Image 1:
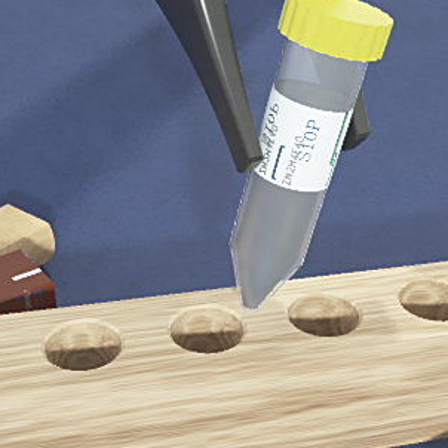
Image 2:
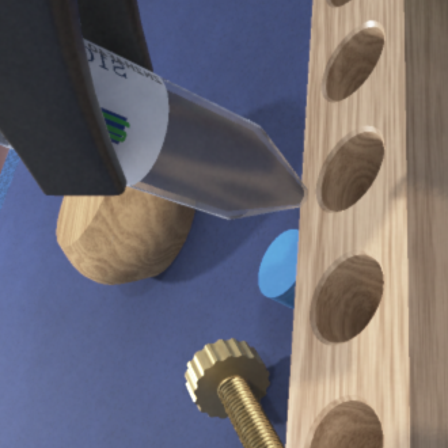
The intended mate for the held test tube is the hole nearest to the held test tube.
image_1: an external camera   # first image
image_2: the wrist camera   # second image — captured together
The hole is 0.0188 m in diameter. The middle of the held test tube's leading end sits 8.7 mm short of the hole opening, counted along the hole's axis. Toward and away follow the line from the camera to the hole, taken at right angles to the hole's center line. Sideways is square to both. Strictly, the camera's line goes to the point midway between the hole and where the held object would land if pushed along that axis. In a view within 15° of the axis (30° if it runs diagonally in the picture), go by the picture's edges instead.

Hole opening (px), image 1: [206, 327]
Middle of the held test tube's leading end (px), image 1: [249, 307]
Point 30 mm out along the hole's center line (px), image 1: [208, 226]
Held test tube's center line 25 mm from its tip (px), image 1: [276, 219]
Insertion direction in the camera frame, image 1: [-0.03, 0.83, 0.56]
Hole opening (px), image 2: [348, 169]
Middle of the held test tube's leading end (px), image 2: [300, 196]
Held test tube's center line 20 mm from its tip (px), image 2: [222, 164]
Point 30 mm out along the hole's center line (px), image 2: [236, 87]
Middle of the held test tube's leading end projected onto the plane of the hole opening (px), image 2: [330, 215]
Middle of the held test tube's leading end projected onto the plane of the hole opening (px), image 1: [248, 335]
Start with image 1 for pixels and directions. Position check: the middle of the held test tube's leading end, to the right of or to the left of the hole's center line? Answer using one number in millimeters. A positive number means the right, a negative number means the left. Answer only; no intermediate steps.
10.4
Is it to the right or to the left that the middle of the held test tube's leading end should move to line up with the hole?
Left
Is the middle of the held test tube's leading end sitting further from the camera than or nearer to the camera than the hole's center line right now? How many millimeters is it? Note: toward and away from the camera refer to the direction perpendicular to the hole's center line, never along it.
2.6 mm nearer
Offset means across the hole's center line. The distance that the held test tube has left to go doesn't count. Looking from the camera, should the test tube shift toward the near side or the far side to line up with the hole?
Far side
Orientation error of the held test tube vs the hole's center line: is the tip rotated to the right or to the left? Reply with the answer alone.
Left
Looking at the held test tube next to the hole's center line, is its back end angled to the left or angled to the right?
Right
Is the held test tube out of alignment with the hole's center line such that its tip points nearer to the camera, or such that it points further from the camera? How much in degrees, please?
5° nearer
